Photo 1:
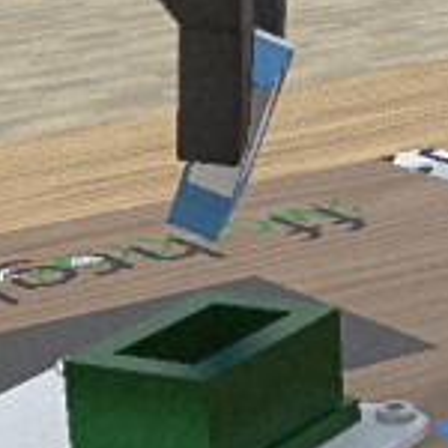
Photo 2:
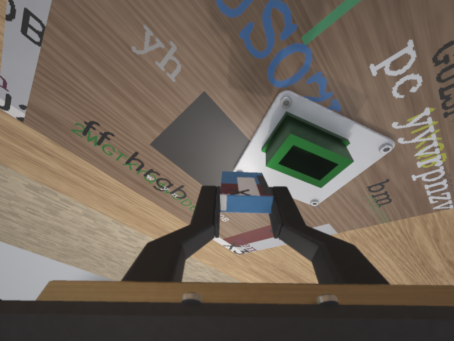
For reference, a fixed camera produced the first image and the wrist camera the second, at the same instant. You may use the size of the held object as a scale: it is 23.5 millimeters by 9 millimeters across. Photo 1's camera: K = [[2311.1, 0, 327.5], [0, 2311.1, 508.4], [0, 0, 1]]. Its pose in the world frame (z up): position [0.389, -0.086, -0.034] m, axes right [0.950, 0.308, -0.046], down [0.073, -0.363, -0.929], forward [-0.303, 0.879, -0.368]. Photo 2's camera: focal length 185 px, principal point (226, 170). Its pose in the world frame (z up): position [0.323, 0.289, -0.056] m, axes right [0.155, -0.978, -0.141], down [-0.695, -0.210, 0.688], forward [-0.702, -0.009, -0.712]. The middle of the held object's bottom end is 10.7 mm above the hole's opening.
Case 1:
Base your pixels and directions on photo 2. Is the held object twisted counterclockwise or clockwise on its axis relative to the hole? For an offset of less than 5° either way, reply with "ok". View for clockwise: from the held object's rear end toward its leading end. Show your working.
Across its leading end, its midline runs from (222, 178) to (260, 179)
Matched to the hole, that would run from (223, 171) to (258, 185)
So it's rolled about 21° counterclockwise
=> Counterclockwise

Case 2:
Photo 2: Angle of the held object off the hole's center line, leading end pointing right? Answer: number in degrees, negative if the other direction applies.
-12

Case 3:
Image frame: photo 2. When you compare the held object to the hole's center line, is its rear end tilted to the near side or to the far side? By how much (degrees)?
Near side, 22°

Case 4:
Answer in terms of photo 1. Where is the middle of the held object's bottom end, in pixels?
(205, 207)

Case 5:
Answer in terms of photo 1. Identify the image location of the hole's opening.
(204, 332)

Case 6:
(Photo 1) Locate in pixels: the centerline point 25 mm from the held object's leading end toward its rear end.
(250, 79)

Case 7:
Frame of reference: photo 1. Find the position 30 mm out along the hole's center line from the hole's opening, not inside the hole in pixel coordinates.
(191, 147)

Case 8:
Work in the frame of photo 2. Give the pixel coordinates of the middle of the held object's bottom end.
(241, 178)

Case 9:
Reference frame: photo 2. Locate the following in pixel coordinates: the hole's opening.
(307, 164)

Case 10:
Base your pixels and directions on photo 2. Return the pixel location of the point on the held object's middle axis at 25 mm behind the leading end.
(245, 199)

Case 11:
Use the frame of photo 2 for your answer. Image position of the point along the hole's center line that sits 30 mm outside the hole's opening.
(318, 206)

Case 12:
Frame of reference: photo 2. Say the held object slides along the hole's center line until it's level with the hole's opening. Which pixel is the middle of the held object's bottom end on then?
(242, 166)

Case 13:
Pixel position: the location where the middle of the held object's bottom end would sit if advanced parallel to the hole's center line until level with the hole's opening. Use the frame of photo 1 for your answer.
(209, 267)

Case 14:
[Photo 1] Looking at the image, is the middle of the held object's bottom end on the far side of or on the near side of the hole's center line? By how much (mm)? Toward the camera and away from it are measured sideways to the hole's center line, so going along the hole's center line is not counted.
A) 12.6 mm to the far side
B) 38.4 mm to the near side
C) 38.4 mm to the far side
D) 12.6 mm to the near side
C

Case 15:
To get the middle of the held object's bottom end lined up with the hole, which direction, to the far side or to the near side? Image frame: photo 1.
Near side
